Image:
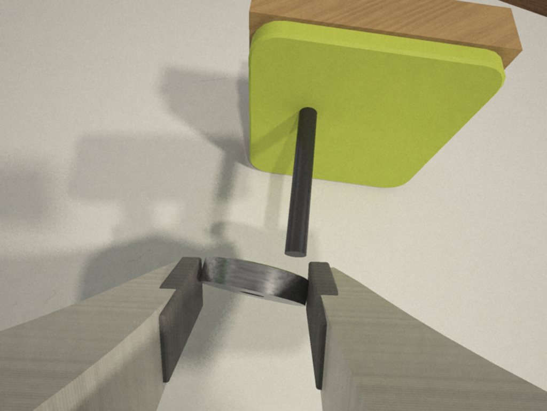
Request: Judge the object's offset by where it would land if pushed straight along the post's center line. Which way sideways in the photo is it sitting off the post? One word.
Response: left

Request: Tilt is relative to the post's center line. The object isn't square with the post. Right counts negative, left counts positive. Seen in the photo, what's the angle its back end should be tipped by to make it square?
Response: -5.7°

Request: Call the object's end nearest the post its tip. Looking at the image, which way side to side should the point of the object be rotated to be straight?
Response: Left

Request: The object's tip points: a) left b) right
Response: b

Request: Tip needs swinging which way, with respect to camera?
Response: Away from the camera.

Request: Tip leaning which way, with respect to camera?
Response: Toward the camera.

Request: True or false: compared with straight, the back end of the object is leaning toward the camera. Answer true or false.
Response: false
